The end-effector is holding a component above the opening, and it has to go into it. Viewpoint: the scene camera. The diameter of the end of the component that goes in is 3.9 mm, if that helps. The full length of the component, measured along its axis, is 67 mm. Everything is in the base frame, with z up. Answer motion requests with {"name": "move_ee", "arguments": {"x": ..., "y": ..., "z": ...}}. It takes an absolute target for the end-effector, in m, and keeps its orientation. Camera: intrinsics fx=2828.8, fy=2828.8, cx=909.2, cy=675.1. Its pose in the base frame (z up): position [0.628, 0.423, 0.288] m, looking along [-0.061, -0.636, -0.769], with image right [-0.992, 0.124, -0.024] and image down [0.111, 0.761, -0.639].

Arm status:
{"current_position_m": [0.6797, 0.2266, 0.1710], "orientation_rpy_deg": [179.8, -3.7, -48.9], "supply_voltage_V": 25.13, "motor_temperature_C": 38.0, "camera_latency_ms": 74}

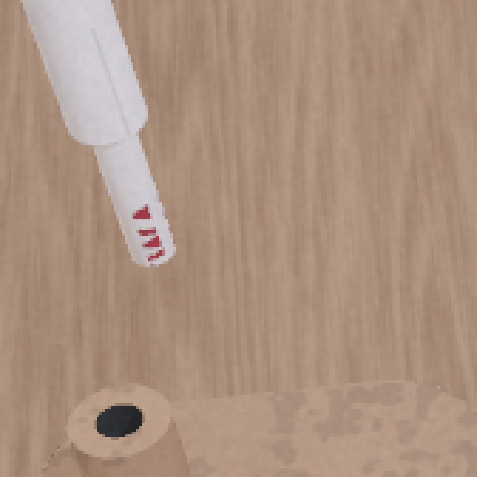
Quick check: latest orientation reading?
[179.8, -3.7, -48.9]
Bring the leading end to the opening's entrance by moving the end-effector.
{"name": "move_ee", "arguments": {"x": 0.6869, "y": 0.2282, "z": 0.1529}}
